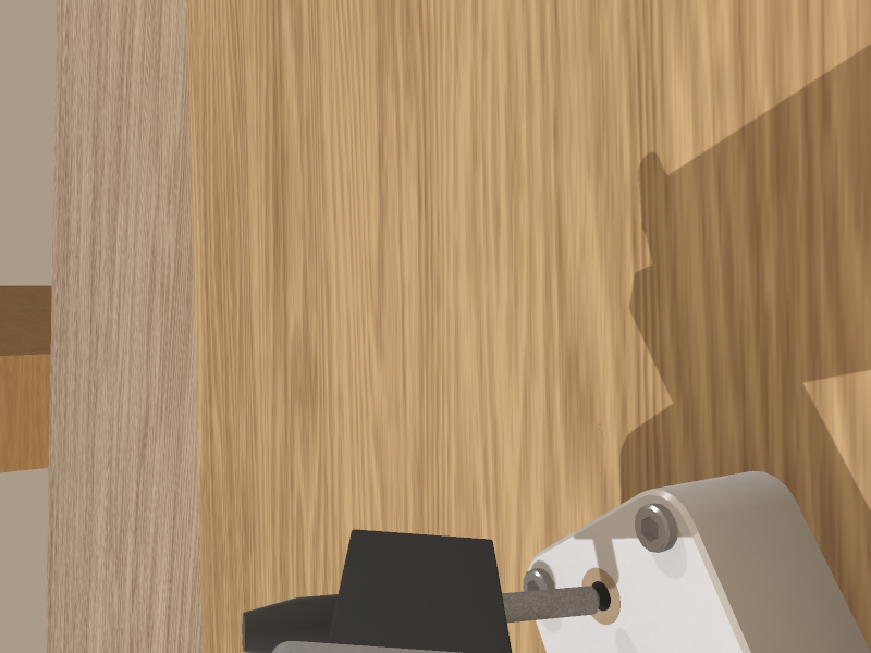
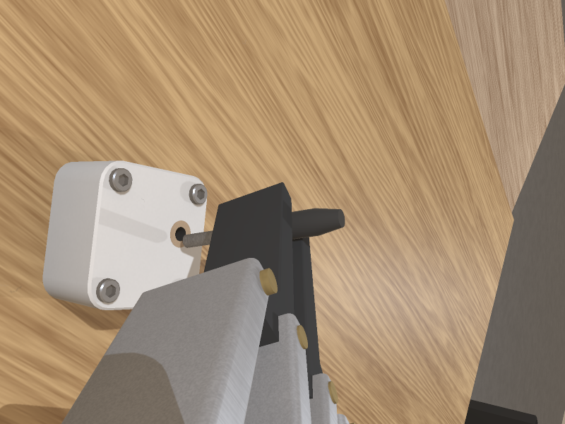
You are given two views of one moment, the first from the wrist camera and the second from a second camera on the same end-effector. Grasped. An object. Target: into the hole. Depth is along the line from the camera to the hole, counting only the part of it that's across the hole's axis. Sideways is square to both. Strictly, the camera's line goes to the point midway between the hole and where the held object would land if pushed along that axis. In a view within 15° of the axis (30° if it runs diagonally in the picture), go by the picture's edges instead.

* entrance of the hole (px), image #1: (600, 596)
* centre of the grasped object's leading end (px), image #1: (595, 599)
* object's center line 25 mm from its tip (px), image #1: (431, 614)
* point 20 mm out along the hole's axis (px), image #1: (492, 624)
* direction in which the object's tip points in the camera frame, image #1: [0.95, 0.01, 0.30]
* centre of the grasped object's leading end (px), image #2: (185, 241)
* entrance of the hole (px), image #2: (180, 234)
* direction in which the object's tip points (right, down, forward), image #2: [-0.89, 0.14, 0.44]
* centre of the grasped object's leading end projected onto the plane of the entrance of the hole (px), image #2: (178, 240)
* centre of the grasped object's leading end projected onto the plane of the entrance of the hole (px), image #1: (610, 595)
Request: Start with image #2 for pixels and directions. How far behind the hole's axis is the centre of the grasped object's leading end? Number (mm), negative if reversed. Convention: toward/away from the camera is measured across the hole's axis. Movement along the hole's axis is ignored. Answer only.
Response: -0.5
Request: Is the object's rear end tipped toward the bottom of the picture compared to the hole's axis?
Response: no
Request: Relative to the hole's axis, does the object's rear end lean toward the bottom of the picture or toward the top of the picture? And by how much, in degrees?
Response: 12 degrees up
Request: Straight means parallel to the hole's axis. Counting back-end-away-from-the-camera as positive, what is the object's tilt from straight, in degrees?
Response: 10 degrees
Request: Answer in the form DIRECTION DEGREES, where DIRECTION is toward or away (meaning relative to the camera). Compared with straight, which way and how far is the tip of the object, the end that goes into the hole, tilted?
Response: toward 10
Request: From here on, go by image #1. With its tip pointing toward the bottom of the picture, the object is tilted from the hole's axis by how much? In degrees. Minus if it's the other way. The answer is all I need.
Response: 8
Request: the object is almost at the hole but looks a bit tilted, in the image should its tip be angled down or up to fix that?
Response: its tip should be angled up.
